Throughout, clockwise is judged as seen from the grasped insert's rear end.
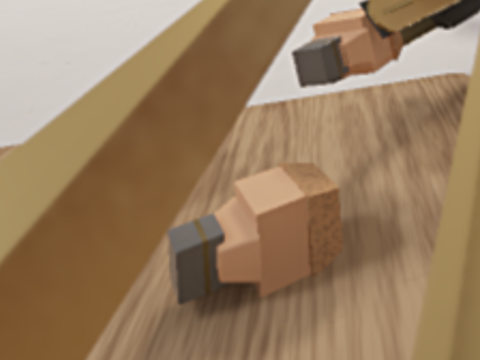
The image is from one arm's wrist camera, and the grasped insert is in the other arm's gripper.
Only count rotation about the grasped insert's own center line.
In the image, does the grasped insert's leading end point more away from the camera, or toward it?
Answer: Toward
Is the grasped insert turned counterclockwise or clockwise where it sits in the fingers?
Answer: Counterclockwise
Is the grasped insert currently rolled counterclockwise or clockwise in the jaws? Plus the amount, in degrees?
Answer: 28.2° counterclockwise
